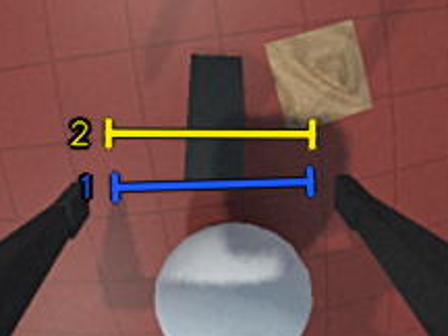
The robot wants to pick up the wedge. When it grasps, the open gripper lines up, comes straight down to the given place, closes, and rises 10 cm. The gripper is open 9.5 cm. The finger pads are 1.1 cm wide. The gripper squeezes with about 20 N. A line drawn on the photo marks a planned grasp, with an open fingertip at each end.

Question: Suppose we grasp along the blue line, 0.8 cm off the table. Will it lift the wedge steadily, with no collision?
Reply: No
